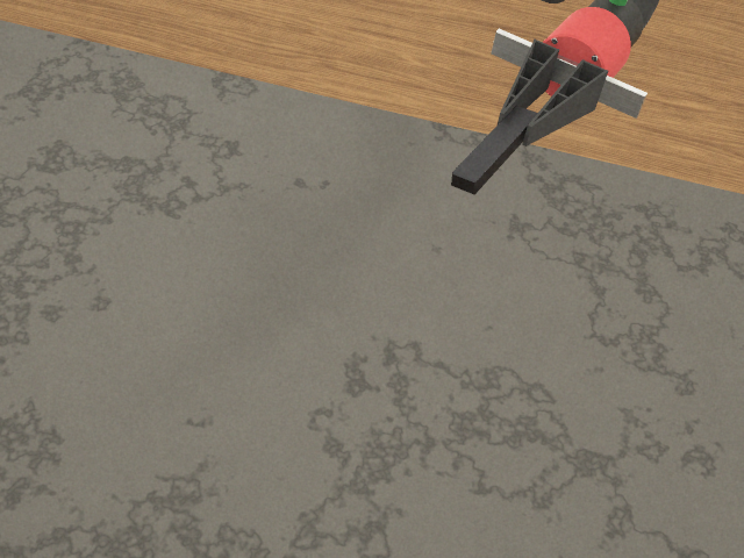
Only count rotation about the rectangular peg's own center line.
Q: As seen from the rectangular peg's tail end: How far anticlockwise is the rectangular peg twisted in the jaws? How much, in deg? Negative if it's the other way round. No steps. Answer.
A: -6
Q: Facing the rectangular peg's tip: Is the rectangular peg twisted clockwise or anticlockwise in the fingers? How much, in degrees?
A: anticlockwise, 6°
